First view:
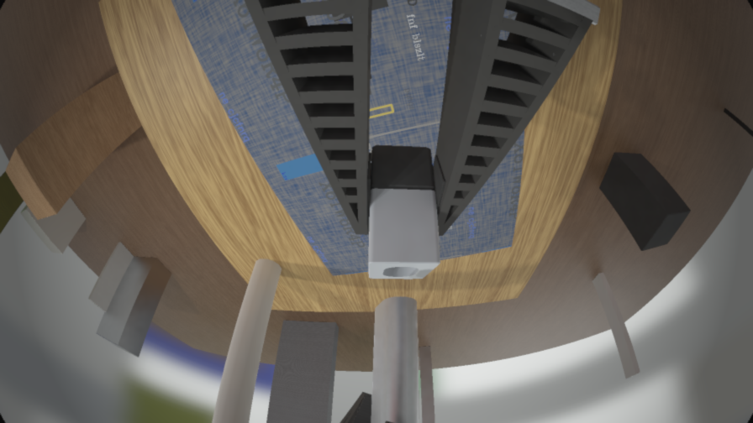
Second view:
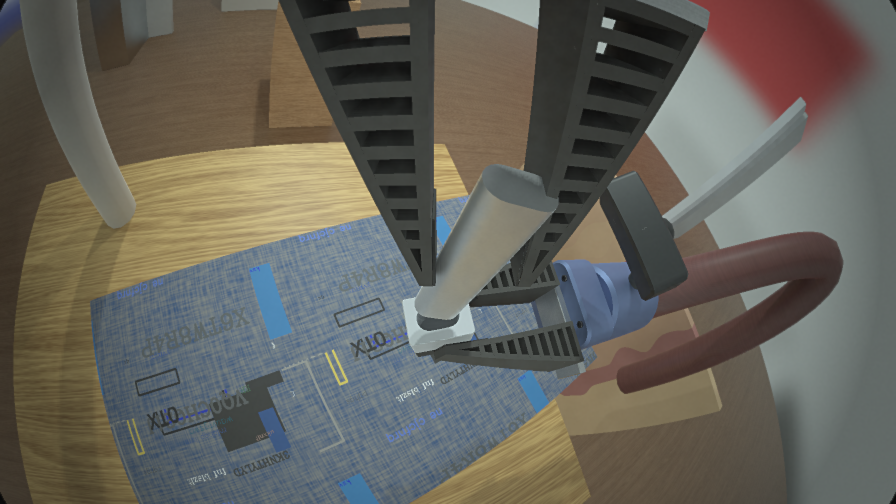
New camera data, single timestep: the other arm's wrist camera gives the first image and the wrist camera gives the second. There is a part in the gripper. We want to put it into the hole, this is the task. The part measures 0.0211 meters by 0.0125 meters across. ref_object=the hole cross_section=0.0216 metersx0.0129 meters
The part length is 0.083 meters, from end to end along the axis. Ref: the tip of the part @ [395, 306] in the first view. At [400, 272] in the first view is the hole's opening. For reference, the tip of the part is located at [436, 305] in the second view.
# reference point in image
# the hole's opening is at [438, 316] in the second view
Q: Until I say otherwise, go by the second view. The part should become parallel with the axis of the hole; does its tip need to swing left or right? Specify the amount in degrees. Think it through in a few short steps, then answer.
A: Tip at [436, 305]
50 mm back along its center line: [475, 253]
If it were straight, that would be at [434, 261]
The difference has a component of 41.3 px right
At about 3.16 px/mm, that's 41.3 / 3.16 = 13.1 mm
Its back end leans asin(13.1 / 50) = 15° that way, so its tip points left
Answer: 15° right

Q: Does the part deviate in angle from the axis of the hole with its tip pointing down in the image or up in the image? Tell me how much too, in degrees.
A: 4° down

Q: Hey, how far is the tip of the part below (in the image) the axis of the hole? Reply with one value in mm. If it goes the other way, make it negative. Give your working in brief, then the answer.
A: Tip at [436, 305], hole at [438, 316]
Gap along the axis ≈ 13.1 mm
Pushed straight in, it lands at [437, 312]
Its miss has a component of 3.6 px up in the image
Scale that way ≈ 1.94 px/mm
Offset = 3.6 / 1.94 = 1.9 mm
Answer: -1.9

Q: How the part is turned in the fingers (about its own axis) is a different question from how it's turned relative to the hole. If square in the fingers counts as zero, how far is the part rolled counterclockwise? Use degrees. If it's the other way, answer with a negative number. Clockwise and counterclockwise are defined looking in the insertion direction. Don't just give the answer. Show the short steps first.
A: Across its tip, its midline runs from [414, 302] to [458, 308]
Square in the fingers, that would run from [414, 303] to [458, 307]
So it's rolled about 2° clockwise
Answer: -2

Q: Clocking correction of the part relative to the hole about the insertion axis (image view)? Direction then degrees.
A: CCW 15 deg

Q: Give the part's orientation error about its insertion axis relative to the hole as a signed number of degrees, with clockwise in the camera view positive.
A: 15°
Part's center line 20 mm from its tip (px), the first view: [394, 358]
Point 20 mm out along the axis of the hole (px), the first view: [400, 324]
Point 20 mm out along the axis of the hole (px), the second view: [437, 305]
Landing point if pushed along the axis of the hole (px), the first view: [395, 272]

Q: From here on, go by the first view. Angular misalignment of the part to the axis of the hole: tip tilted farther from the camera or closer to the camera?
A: Farther

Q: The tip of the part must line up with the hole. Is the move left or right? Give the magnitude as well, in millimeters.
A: 1.9 mm right

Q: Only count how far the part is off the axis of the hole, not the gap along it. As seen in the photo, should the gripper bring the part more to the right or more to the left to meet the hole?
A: It should bring it more to the right.
